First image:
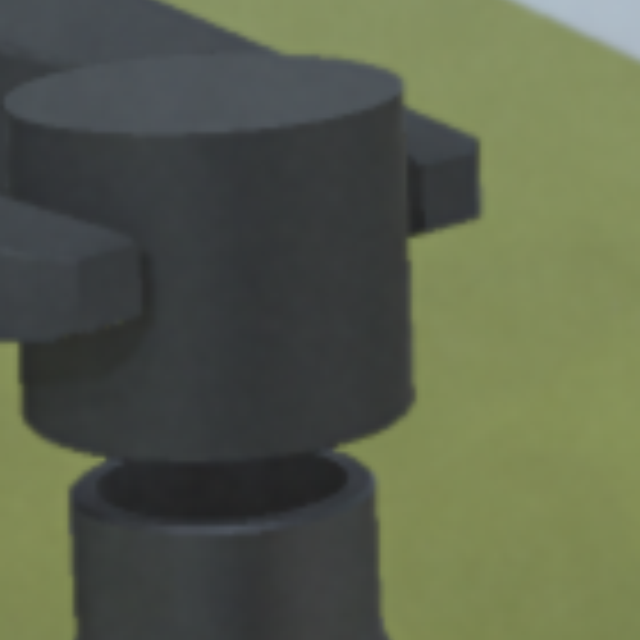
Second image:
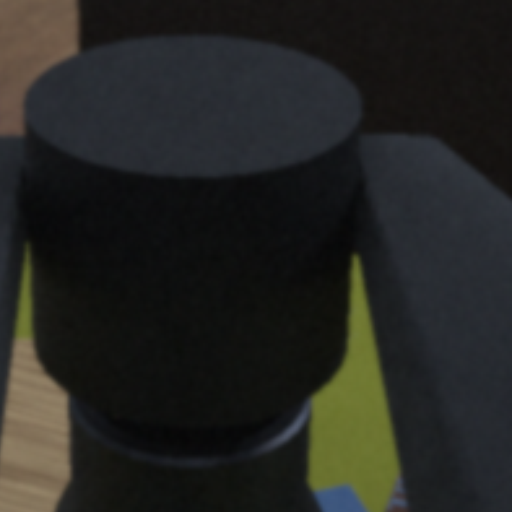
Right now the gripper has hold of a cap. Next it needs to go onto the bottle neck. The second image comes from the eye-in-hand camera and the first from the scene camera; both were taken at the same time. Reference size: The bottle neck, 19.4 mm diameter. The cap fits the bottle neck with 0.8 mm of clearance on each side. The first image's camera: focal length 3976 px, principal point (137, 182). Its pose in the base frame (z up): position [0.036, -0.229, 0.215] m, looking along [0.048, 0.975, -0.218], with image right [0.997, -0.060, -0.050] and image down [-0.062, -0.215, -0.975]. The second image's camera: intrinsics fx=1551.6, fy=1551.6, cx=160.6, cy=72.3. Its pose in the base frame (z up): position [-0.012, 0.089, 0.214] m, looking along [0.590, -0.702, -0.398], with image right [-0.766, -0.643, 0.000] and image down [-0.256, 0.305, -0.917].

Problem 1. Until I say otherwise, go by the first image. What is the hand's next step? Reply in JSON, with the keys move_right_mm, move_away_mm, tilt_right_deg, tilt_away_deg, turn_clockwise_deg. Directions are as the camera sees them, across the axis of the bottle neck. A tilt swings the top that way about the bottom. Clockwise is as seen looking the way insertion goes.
{"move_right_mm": 0.0, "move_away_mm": 0.0, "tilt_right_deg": 0, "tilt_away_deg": 0, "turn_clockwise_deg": 0}
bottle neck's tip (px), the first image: (221, 481)
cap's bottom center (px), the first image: (218, 408)
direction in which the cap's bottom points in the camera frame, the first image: [0.05, 0.97, 0.22]
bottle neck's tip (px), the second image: (189, 385)
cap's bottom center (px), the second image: (190, 334)
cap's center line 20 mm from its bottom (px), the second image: (192, 100)
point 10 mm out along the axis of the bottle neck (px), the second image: (190, 276)
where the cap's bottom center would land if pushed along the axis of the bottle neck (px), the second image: (189, 385)
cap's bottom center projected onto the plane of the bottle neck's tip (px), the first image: (221, 481)
